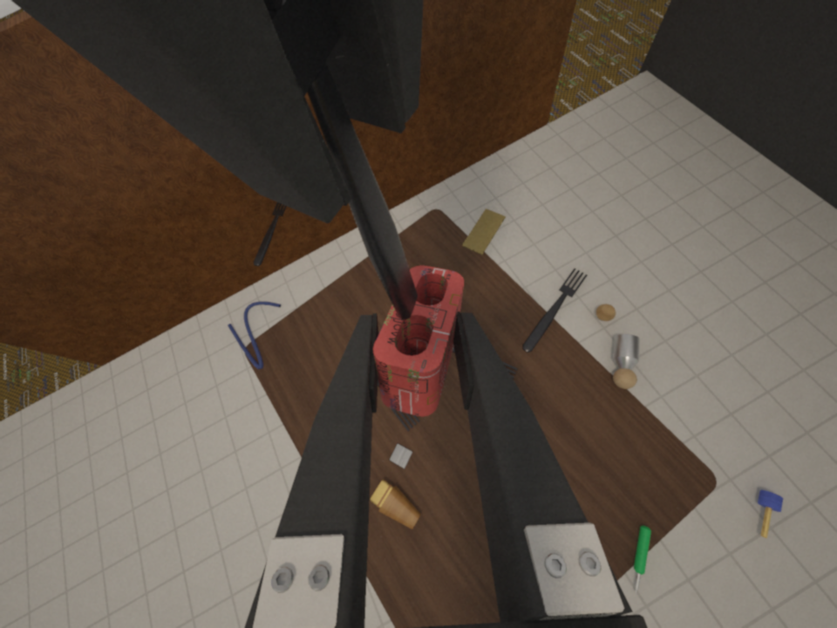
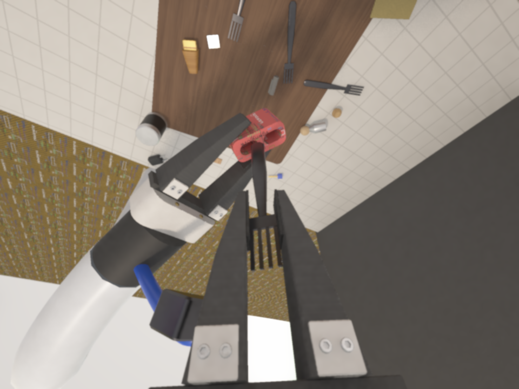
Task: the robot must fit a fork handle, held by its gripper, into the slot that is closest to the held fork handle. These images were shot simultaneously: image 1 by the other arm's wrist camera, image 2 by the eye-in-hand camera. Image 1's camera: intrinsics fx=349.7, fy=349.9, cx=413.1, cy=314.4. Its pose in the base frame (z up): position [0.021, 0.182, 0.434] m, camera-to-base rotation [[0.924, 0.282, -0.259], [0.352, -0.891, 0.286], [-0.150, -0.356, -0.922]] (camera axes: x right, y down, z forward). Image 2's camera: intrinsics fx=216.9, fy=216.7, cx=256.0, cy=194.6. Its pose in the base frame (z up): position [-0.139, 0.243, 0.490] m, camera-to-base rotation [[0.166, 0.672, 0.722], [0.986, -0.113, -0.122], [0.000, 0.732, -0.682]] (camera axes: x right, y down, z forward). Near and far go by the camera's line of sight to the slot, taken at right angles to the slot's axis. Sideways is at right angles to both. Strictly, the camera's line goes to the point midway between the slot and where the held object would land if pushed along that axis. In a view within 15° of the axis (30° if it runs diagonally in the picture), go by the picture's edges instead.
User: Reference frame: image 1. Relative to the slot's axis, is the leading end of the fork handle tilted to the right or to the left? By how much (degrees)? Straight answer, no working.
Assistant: 9° right
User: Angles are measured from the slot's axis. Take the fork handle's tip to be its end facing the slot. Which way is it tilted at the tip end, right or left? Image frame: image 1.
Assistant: right
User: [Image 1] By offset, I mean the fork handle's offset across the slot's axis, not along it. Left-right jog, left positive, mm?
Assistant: -2 mm
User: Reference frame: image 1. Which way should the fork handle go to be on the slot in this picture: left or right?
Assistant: right
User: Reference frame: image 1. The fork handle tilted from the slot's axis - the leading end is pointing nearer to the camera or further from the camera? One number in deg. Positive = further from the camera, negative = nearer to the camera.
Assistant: 17
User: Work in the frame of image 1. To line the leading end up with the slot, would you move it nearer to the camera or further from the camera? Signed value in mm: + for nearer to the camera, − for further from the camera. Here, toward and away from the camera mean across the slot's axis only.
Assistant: 9
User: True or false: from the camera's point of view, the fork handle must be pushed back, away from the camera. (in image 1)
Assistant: False
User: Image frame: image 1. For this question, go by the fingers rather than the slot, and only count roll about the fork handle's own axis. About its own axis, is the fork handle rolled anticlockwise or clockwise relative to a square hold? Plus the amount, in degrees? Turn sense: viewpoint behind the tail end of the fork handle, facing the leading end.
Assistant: 13° anticlockwise
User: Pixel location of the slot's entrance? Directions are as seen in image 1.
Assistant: [414, 334]
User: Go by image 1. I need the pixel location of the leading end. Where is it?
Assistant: [409, 308]
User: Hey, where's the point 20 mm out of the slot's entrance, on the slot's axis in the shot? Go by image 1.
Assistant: [413, 299]
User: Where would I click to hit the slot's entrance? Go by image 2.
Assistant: [249, 147]
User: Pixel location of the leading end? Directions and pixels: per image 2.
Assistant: [257, 143]
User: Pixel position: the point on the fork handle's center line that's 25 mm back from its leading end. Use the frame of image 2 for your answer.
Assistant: [258, 158]
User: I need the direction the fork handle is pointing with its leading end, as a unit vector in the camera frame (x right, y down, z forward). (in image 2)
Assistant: [-0.04, -0.71, 0.70]
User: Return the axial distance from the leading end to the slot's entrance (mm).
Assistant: 5
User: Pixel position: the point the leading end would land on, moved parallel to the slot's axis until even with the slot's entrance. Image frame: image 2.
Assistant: [255, 141]
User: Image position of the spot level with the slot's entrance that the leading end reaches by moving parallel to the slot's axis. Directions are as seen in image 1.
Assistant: [409, 317]
